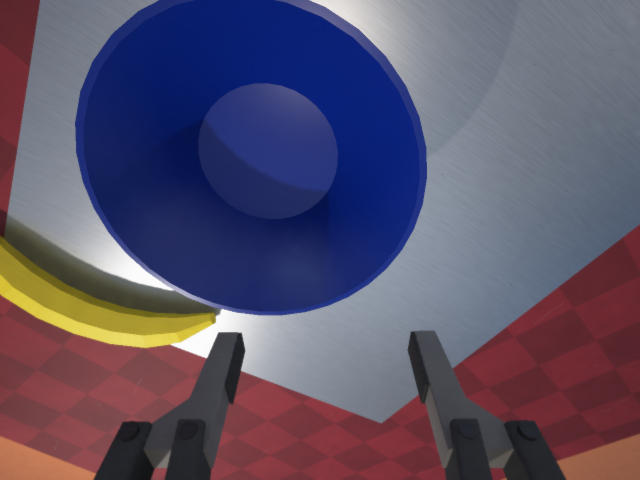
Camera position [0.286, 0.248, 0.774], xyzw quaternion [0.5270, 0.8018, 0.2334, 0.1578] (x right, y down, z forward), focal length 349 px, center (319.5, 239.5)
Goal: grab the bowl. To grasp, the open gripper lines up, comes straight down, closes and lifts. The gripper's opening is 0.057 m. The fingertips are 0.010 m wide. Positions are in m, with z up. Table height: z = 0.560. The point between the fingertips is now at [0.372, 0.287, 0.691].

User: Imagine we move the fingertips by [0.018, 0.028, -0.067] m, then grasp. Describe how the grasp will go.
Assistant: The fingers miss it, and close on air.

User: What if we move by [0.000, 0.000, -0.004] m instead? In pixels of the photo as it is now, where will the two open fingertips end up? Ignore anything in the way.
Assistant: [245, 333] and [406, 332]

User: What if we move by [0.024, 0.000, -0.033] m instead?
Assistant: [243, 316] and [366, 315]

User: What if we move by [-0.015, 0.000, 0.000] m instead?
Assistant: [257, 312] and [433, 311]

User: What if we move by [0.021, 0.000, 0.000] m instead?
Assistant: [228, 375] and [380, 375]

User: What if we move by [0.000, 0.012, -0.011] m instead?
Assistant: [279, 327] and [430, 326]

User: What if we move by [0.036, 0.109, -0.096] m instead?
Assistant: [406, 308] and [488, 308]

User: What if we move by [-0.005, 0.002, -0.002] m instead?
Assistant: [255, 329] and [420, 328]

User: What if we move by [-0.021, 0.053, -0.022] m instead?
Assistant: [396, 302] and [539, 301]
